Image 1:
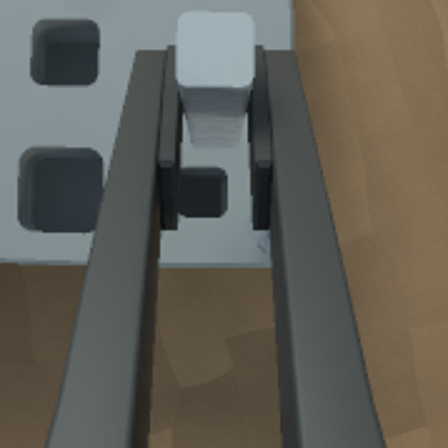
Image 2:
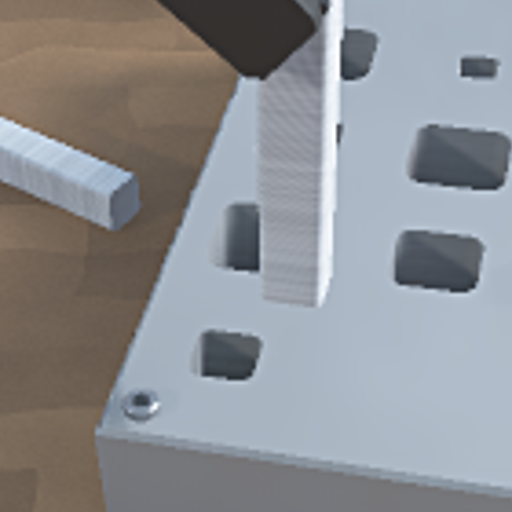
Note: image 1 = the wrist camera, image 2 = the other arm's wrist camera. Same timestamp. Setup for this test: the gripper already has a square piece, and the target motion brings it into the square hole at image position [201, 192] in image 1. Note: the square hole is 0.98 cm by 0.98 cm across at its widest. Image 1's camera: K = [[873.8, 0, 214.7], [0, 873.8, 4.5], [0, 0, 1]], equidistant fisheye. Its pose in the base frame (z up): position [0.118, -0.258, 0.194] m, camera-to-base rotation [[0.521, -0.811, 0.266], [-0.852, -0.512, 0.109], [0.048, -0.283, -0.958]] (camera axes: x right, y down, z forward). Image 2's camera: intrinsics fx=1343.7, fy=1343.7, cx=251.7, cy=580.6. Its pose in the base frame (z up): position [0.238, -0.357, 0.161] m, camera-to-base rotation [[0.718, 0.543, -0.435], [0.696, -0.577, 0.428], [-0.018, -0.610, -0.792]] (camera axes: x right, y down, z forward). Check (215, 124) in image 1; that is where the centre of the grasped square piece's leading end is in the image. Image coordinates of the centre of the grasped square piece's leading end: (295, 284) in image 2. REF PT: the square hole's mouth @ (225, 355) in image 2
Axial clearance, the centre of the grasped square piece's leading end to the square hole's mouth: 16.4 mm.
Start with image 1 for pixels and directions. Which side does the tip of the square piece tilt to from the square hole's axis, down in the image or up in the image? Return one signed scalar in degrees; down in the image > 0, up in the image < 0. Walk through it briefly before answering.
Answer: Tip at (215, 124)
50 mm back along its center line: (215, 63)
If it were straight, that would be at (235, 62)
The difference has a component of 0.9 px down in the image
At about 8.11 px/mm, that's 0.9 / 8.11 = 0.1 mm
Its tail end leans asin(0.1 / 50) = 0° that way
=> 0
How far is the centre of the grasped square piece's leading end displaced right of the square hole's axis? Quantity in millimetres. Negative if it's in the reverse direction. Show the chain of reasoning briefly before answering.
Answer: Tip at (215, 124), square hole at (201, 192)
Gap along the axis ≈ 16.4 mm
Pushed straight in, it lands at (211, 137)
Its miss has a component of 9.2 px right
Scale that way ≈ 5.17 px/mm
Offset = 9.2 / 5.17 = 1.8 mm
=> +1.8
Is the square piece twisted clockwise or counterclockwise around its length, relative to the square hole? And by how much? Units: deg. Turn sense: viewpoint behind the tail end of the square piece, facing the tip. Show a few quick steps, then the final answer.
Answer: Across its tip, its midline runs from (190, 124) to (239, 124)
Matched to the square hole, that would run from (190, 124) to (239, 124)
So it's rolled about 0°
=> 0°
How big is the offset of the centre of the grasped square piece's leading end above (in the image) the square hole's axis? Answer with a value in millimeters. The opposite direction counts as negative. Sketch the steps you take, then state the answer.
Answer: Tip at (215, 124), square hole at (201, 192)
Gap along the axis ≈ 16.4 mm
Pushed straight in, it lands at (211, 137)
Its miss has a component of 54.7 px up in the image
Scale that way ≈ 5.12 px/mm
Offset = 54.7 / 5.12 = 10.7 mm
=> +10.7
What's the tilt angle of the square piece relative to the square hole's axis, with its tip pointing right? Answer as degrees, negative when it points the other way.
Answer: +3
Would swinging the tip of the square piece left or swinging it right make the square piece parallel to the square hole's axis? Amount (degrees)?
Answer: left, 3°
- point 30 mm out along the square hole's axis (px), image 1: (208, 178)
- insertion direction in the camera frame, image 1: [-0.05, 0.28, 0.96]
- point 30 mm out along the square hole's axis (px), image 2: (217, 182)
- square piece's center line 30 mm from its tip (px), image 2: (299, 77)
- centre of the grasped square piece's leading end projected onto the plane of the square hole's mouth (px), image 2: (294, 373)
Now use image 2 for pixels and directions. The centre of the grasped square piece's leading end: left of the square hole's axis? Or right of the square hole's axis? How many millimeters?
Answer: right, 10.0 mm
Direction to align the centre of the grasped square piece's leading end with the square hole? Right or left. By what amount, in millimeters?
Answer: left, 10.0 mm
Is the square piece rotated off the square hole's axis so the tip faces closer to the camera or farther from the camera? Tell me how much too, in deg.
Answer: closer, 3°
